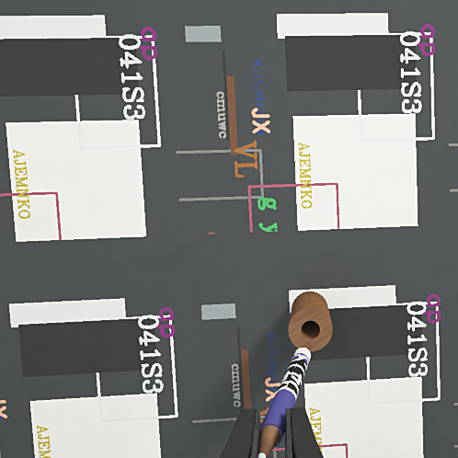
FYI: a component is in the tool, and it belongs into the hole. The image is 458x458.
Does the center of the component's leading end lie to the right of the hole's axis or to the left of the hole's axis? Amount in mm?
4 mm left

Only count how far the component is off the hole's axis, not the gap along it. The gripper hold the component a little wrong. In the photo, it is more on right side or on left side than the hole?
Left side

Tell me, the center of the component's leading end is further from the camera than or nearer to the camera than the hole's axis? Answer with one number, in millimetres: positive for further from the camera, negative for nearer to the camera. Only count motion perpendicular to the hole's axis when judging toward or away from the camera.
10

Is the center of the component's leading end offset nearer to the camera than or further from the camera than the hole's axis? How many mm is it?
10 mm further

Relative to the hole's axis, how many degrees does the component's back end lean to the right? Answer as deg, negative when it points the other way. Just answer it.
-7

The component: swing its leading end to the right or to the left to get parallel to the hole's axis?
left

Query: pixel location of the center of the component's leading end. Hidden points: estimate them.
(302, 354)

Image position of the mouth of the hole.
(310, 329)

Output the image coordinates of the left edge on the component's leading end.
(296, 354)

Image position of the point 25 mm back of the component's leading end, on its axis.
(295, 373)

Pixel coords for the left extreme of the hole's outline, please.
(301, 330)

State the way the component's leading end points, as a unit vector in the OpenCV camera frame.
[0.06, -0.06, 1.00]

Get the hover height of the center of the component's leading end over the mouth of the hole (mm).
10

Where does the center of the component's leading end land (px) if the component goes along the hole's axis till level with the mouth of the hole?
(303, 348)
